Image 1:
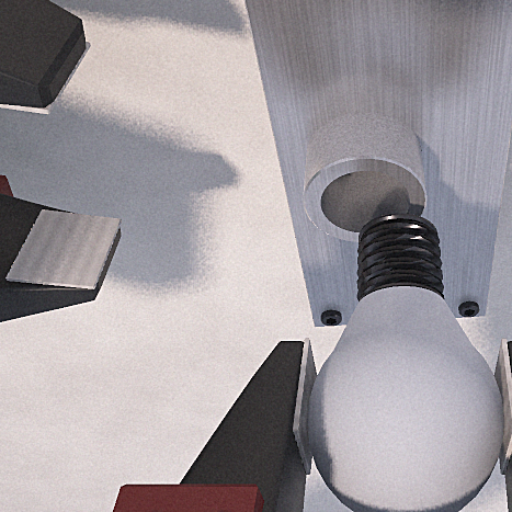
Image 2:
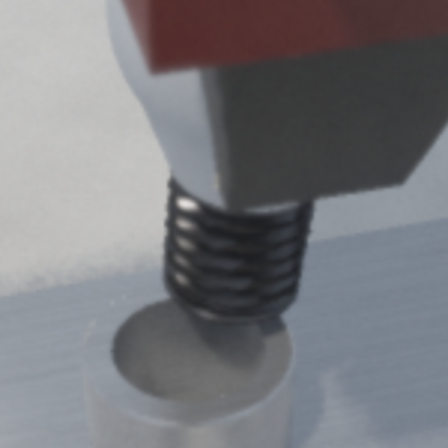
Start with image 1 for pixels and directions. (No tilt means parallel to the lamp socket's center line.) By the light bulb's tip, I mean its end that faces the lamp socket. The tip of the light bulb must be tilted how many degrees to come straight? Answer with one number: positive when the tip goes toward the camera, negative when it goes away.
-6°
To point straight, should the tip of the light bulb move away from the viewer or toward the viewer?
away
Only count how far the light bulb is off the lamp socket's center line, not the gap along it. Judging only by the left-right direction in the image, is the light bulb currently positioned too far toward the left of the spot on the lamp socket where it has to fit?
No
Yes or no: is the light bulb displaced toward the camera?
No
